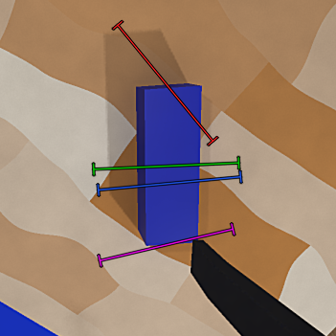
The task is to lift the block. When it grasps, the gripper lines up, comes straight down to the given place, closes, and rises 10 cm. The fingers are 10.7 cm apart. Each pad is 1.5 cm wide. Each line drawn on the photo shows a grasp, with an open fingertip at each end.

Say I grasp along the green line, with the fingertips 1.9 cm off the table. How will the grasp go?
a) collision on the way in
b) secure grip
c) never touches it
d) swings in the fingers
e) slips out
b
